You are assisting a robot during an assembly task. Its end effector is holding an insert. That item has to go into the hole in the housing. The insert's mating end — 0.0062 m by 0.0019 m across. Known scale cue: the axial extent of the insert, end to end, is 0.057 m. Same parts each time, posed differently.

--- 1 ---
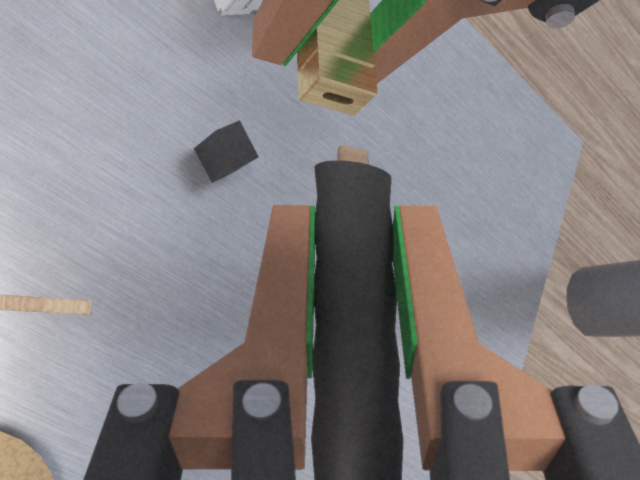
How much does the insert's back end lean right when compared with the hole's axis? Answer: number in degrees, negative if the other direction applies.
-3

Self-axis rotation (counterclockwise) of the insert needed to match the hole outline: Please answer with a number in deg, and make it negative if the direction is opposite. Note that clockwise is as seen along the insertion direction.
-6

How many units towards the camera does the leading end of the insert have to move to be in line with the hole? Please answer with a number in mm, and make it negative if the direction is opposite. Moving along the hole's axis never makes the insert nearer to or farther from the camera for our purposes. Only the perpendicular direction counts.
3
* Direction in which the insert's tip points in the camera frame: [0.00, -0.93, 0.38]

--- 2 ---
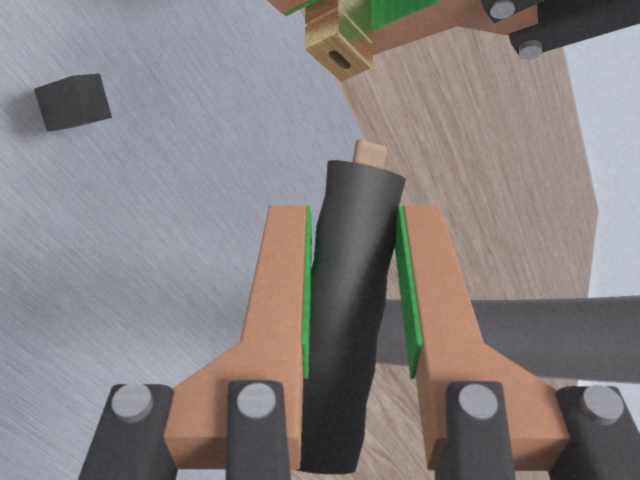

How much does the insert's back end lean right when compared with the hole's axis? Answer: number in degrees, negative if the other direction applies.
-11

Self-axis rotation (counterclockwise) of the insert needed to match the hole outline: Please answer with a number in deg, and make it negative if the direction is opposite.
-31

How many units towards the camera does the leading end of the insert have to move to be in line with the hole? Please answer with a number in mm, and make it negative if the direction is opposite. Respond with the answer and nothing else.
-4
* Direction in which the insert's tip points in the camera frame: [0.17, -0.98, 0.10]

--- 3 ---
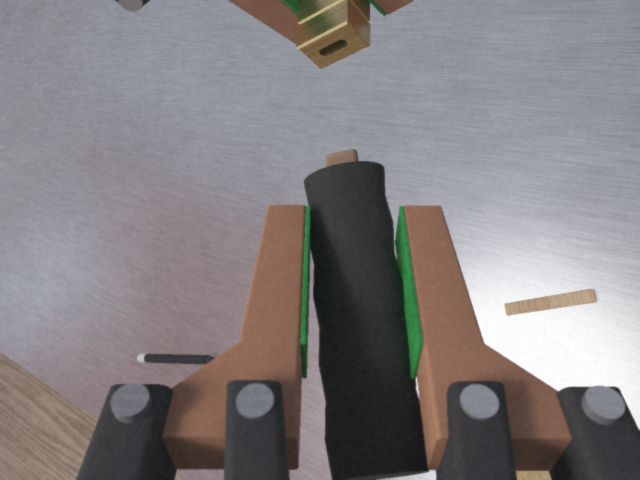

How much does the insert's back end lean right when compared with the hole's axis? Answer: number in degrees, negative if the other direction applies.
6

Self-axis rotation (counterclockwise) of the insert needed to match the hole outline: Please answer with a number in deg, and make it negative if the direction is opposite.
24

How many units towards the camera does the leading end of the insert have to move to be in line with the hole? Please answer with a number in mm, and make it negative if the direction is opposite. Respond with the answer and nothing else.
3
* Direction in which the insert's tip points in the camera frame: [-0.09, -0.88, 0.47]

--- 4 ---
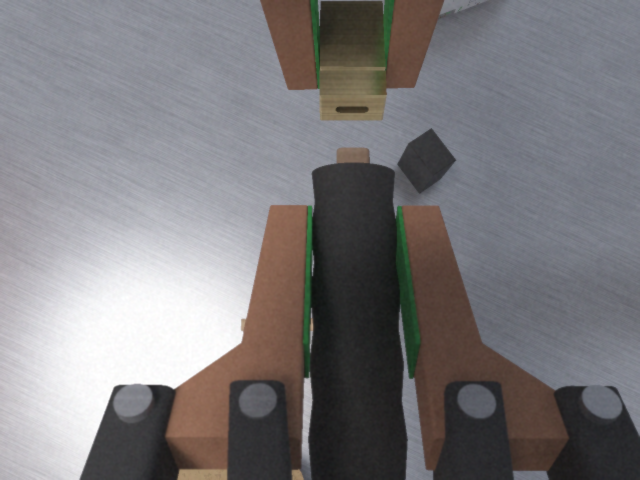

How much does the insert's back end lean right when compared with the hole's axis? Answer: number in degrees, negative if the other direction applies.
0

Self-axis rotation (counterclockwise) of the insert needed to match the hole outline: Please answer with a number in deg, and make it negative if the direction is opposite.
0

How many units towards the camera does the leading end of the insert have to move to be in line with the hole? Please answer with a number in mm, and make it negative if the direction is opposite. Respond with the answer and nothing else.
0
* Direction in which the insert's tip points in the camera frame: [0.00, -0.93, 0.38]

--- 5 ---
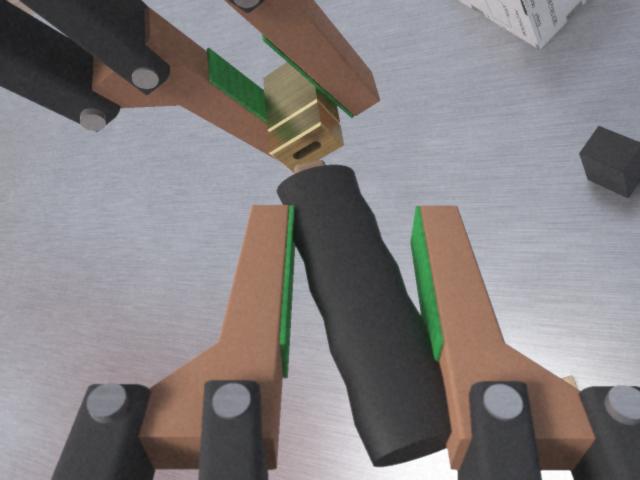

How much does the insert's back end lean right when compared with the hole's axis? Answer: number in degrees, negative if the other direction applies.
10

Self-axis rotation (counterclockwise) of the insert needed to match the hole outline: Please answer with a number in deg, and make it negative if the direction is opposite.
34

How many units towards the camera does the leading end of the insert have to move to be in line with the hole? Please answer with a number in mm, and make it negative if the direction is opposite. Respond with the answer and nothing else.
0
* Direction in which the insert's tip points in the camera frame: [-0.28, -0.74, 0.61]
